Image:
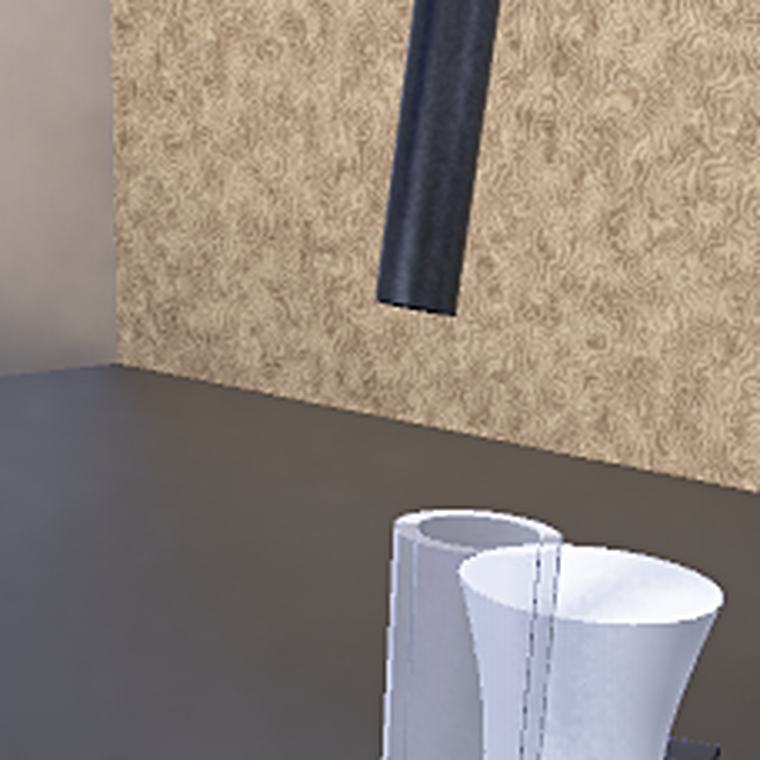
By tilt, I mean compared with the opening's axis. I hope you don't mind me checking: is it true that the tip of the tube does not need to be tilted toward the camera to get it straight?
Yes
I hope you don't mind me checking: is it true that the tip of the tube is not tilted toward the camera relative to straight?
No
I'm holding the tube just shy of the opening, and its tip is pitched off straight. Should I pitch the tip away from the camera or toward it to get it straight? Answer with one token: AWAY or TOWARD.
AWAY
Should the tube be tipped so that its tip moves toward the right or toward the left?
Its tip should move toward the right.
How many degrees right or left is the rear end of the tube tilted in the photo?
5° right.
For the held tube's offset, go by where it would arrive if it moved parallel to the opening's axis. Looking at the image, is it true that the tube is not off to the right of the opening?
Yes
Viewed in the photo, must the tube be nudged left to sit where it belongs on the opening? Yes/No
No
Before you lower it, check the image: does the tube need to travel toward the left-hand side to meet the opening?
No
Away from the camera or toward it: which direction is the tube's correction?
Toward the camera.
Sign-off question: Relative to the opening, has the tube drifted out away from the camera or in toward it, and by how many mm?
Out away from the camera, 7.1 mm
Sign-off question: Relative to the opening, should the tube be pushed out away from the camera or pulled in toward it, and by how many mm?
In toward the camera, 7.1 mm
